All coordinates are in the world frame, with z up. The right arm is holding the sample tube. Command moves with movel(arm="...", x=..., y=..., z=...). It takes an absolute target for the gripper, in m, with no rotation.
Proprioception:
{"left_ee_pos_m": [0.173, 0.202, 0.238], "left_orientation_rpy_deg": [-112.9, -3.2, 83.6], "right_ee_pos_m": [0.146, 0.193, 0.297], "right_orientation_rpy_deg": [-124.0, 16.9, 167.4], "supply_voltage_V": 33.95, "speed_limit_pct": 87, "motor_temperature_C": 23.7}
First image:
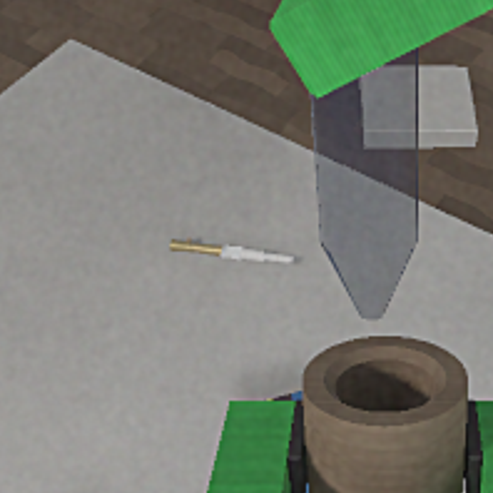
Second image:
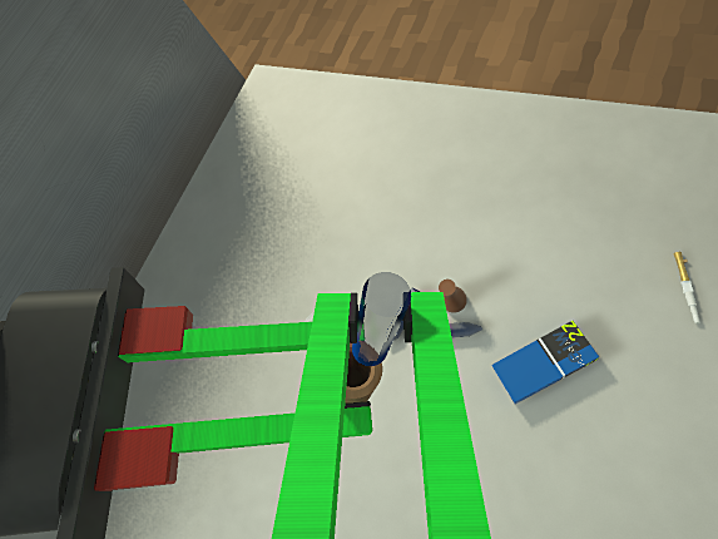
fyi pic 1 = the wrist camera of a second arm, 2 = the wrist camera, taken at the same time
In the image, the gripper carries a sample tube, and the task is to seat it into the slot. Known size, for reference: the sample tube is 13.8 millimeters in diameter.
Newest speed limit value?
87%
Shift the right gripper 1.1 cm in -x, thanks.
movel(arm="right", x=0.135, y=0.193, z=0.297)
